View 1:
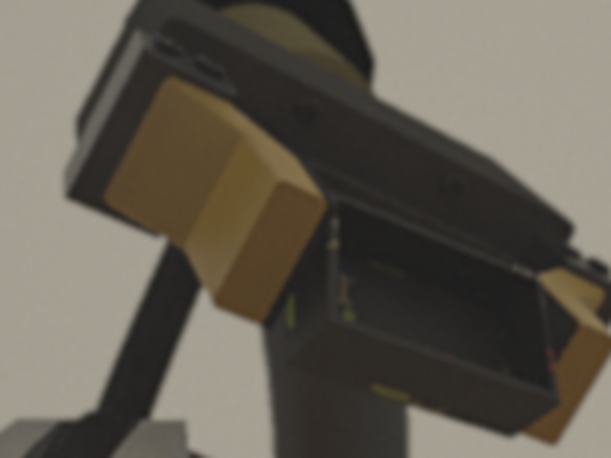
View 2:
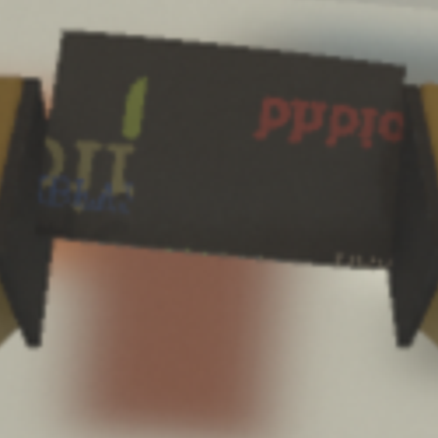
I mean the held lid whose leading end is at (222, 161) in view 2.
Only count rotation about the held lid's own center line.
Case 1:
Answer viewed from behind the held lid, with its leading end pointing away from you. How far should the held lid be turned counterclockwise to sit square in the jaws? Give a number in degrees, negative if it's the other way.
5.1
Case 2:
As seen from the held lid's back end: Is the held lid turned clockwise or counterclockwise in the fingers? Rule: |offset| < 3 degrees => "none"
Clockwise
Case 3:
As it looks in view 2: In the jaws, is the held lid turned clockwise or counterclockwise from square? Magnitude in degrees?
5.1 degrees clockwise
